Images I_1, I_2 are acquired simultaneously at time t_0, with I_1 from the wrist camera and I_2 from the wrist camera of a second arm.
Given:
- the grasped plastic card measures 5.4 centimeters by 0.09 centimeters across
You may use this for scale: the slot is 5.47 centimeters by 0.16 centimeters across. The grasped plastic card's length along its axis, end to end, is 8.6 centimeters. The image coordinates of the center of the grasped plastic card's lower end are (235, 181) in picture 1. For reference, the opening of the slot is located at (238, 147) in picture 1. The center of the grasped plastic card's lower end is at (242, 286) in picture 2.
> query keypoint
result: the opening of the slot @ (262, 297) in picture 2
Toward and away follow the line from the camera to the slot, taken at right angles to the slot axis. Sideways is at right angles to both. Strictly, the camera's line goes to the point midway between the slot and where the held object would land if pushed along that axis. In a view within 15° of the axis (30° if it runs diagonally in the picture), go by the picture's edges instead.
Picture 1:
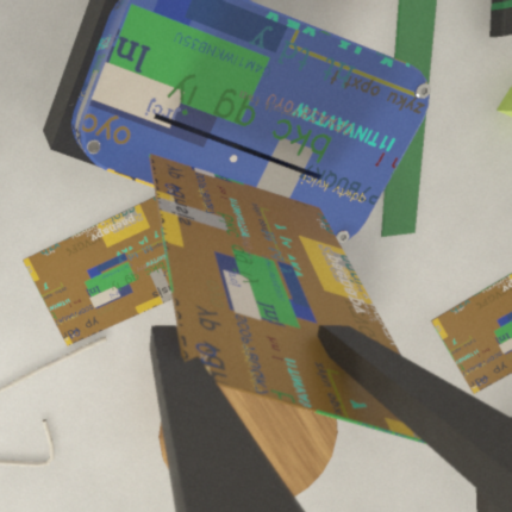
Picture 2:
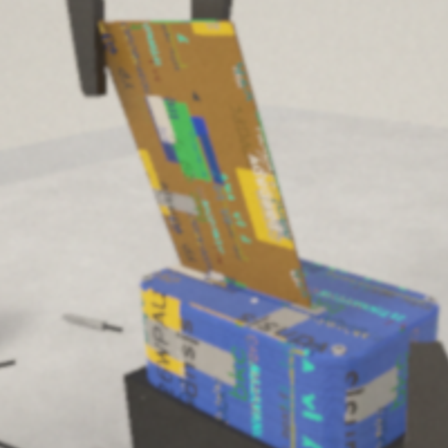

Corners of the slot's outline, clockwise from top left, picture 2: (204, 279), (208, 277), (329, 319), (325, 321)
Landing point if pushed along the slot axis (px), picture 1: (227, 177)
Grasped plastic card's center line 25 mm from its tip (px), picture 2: (219, 218)
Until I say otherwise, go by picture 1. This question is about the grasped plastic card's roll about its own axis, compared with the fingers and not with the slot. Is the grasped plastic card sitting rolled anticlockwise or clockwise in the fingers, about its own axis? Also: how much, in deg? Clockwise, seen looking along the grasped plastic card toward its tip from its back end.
16° clockwise
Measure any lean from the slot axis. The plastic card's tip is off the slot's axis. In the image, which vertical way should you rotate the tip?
Down
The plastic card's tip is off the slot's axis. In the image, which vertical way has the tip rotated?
Up
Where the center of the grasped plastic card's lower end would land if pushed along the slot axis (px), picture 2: (243, 307)
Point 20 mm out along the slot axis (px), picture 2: (261, 237)
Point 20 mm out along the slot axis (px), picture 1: (264, 155)
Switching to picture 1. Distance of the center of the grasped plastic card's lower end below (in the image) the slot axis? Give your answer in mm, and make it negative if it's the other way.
9.4
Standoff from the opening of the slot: 7.1 mm
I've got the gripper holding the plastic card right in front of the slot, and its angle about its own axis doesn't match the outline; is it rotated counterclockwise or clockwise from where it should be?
It's rotated 2° counterclockwise from where it should be.
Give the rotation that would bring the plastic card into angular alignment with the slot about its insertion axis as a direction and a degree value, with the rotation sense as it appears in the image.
clockwise 2 deg
